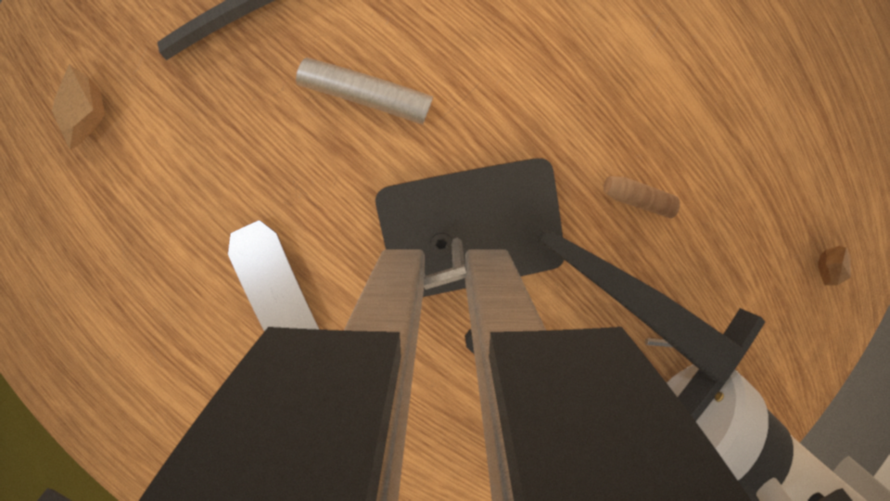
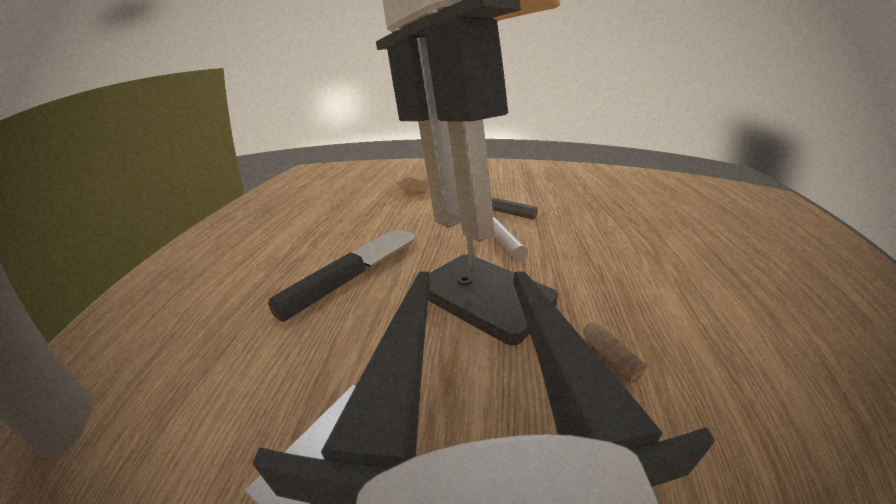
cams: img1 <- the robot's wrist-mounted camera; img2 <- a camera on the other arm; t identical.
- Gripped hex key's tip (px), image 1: (456, 242)
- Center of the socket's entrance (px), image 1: (441, 244)
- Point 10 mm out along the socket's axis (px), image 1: (442, 249)
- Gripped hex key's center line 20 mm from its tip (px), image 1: (458, 258)
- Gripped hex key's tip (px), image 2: (473, 270)
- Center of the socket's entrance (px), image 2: (464, 278)
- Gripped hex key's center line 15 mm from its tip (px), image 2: (470, 248)
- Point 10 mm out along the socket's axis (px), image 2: (464, 264)
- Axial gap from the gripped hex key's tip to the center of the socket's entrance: 7 mm
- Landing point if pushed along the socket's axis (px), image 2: (473, 281)
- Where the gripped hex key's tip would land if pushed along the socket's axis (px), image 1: (454, 238)
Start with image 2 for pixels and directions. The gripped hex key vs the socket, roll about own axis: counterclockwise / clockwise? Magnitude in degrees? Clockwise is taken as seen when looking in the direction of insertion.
7 degrees counterclockwise
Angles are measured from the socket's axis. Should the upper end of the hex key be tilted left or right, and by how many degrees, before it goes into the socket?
Right, 6 degrees
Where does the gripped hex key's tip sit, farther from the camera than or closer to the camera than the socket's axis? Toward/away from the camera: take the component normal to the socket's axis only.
Closer
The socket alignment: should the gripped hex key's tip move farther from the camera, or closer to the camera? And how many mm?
3 mm farther
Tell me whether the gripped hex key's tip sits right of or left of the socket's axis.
Right
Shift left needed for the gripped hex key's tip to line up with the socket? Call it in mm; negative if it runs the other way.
5
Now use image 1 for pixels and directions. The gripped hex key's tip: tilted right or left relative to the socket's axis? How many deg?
4 degrees right
